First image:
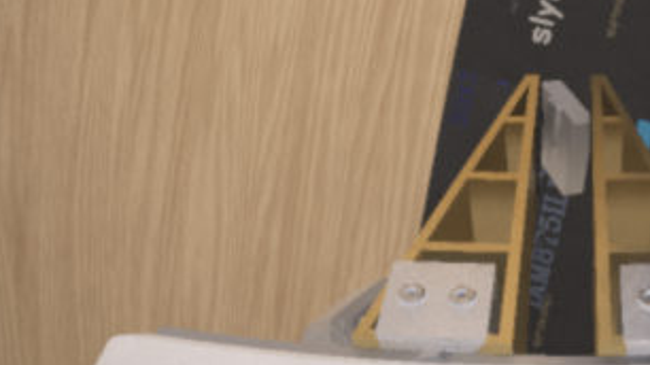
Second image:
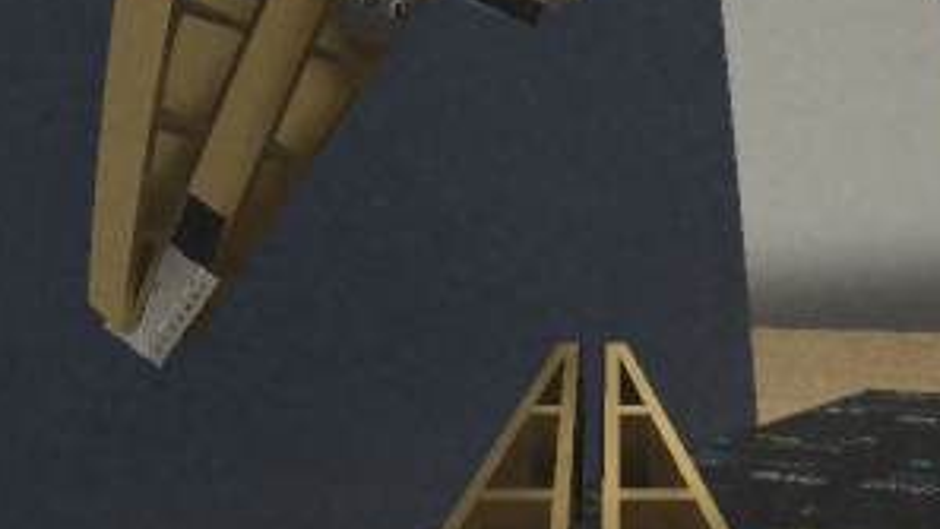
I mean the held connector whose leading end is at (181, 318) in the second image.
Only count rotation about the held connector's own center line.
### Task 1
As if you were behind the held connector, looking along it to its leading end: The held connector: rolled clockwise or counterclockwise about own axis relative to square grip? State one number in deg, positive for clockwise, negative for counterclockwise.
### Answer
-24
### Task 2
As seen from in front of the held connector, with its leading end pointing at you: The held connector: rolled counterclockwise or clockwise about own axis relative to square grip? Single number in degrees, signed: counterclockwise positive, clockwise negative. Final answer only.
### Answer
-24
